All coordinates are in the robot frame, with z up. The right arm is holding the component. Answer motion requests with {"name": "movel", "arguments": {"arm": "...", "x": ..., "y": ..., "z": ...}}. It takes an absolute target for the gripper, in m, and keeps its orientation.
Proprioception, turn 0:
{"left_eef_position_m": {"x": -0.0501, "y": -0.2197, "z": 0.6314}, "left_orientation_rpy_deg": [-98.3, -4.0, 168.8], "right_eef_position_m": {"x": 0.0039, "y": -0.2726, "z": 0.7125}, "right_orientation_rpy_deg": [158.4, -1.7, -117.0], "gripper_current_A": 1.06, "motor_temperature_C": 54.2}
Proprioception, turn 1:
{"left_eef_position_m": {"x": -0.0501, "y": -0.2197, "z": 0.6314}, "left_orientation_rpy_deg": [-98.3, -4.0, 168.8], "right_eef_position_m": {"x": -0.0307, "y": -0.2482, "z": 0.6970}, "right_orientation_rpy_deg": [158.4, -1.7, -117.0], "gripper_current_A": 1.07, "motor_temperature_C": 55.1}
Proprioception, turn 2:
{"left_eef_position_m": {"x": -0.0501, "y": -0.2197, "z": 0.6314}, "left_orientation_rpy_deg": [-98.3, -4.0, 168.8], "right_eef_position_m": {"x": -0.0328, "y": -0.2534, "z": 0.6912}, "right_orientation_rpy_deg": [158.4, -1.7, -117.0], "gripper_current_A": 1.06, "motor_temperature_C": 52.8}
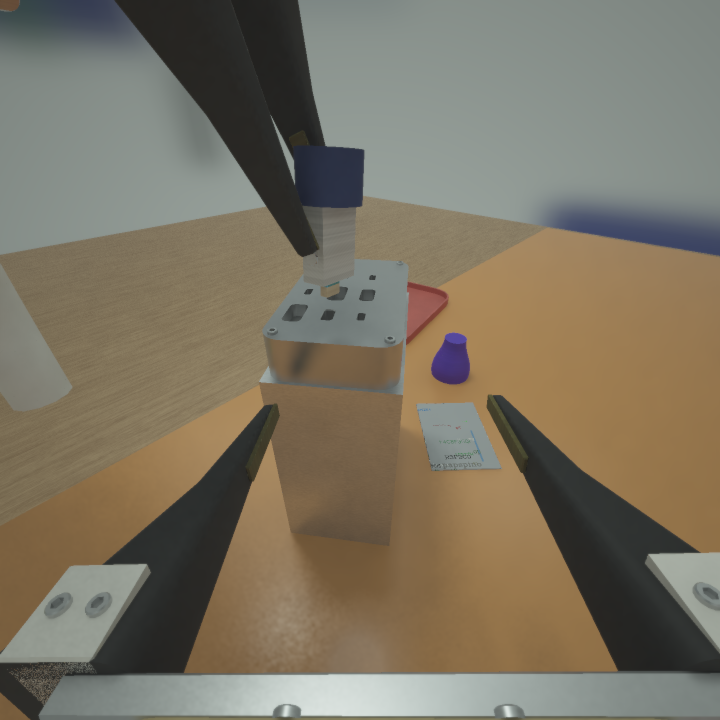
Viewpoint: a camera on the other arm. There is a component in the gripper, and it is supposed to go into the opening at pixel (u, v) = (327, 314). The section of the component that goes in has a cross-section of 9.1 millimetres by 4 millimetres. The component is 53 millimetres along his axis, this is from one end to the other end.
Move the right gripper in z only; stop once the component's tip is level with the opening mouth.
{"name": "movel", "arguments": {"arm": "right", "x": -0.0328, "y": -0.2534, "z": 0.6767}}
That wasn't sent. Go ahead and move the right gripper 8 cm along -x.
{"name": "movel", "arguments": {"arm": "right", "x": -0.1128, "y": -0.2534, "z": 0.6912}}
